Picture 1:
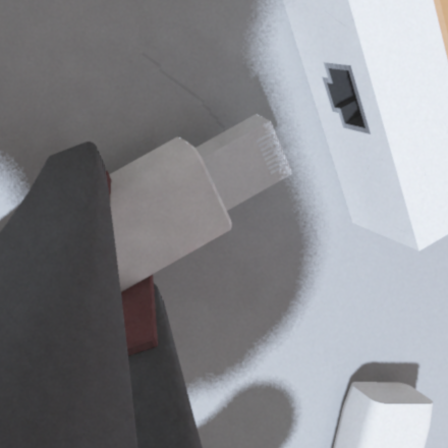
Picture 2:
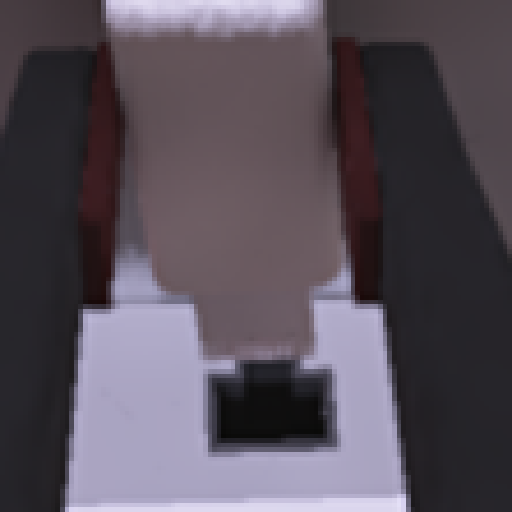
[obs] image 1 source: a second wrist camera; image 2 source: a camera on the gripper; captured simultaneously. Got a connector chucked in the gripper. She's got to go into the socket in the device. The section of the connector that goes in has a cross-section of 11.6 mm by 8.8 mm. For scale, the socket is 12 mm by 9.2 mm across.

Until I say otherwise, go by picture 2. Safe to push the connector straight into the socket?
Not yet. Swing the connector's tail end 4.5° to the right and 6.2° toward the viewer, pivoting on its tip. Move the connector 1.3 mm to the right. Then push it straight in.
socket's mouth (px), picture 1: (346, 97)
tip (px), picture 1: (274, 143)
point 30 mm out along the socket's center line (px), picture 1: (215, 166)
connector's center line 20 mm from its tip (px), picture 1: (183, 194)
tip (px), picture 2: (259, 332)
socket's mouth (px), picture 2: (271, 410)
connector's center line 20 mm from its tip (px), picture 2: (243, 207)
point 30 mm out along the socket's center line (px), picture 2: (272, 266)
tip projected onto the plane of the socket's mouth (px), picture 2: (259, 411)
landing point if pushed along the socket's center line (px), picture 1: (348, 104)
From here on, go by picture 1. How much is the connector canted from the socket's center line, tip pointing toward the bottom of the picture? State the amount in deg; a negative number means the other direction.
-1.6
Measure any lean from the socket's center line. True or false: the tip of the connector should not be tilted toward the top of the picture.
True
